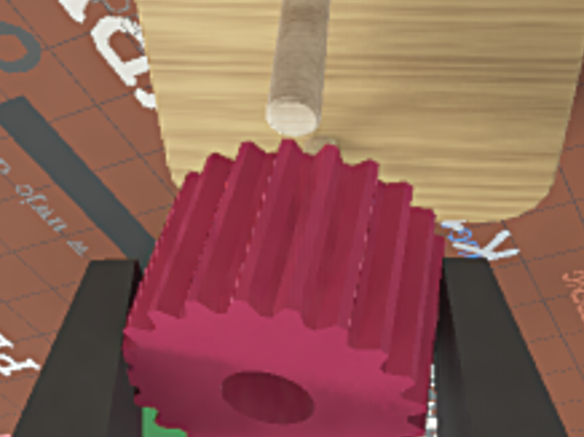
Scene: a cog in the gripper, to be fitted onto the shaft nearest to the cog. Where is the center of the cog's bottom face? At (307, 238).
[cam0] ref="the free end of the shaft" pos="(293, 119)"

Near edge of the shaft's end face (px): (294, 102)
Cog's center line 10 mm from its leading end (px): (285, 327)
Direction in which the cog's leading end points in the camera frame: [0.19, -0.68, 0.71]
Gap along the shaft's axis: 21.0 mm
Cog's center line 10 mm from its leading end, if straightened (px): (299, 329)
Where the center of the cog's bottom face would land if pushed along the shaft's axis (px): (319, 89)
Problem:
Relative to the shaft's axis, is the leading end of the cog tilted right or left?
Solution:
Right
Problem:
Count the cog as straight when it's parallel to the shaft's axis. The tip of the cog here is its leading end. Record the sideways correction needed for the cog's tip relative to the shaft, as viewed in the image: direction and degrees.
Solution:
Left, 7°
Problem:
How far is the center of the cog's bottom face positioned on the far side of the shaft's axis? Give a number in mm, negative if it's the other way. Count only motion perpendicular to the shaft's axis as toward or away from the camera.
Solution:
-4.9
